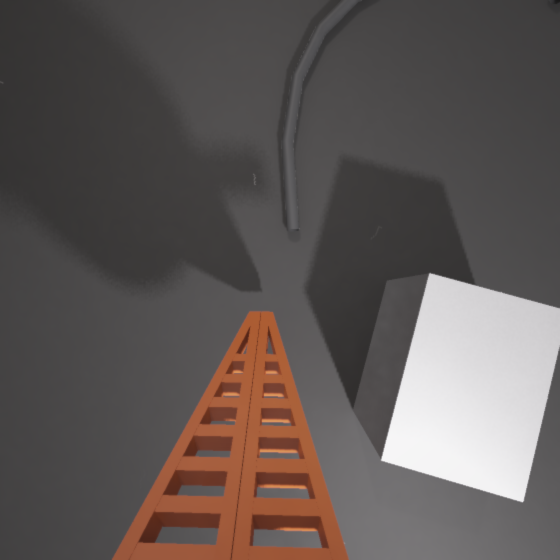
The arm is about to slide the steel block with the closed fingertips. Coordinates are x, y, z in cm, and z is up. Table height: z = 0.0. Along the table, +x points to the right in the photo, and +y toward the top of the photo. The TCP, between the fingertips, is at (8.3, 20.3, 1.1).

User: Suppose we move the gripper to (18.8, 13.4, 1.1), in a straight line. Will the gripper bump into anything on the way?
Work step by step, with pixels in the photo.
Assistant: Path of the gripper's tip: (261, 316) to (546, 506)
Height above the table: 1.1 cm to 1.1 cm
After 3.0 cm, a finger hits the steel block at (383, 459).
Answer: Yes
